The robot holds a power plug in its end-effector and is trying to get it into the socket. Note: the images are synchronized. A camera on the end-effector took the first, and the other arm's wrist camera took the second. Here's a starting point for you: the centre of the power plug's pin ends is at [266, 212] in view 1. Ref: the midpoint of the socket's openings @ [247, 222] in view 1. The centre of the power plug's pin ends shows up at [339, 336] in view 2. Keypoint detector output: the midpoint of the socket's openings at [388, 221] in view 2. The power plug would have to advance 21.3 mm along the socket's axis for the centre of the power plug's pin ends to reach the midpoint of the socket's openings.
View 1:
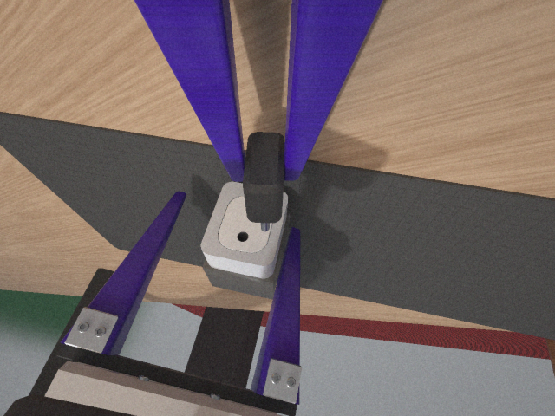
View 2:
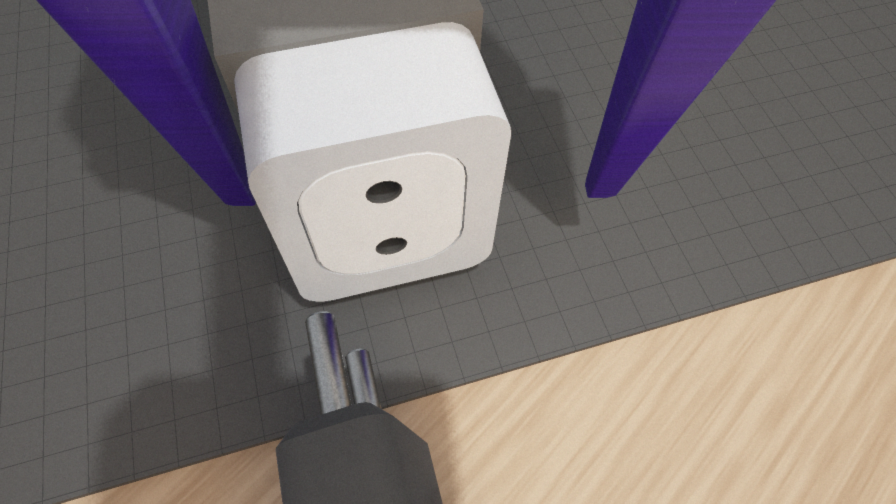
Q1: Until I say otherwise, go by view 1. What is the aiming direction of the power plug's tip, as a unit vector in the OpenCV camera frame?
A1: [-0.02, 0.52, 0.85]
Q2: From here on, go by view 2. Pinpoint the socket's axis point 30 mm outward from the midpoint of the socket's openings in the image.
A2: [427, 371]
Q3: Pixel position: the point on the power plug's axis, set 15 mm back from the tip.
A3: [357, 425]
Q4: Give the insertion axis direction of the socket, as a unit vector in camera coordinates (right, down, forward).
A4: [-0.26, -0.85, 0.46]
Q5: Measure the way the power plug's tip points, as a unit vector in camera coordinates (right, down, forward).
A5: [-0.26, -0.85, 0.46]
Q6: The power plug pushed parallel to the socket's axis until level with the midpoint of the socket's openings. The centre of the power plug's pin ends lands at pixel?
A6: [318, 228]
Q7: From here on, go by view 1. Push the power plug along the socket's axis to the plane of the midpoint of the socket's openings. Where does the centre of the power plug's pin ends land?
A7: [266, 230]
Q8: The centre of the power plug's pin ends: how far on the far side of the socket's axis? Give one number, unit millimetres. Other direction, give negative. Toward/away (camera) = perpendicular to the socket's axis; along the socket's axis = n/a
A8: -6.7
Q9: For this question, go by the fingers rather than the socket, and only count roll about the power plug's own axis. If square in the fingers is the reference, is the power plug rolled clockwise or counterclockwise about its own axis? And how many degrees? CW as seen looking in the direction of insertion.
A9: 4.2° clockwise
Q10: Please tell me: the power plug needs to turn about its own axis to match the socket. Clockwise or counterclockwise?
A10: Clockwise
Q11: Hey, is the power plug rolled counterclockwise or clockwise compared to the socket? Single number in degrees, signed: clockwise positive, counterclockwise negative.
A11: -10.4
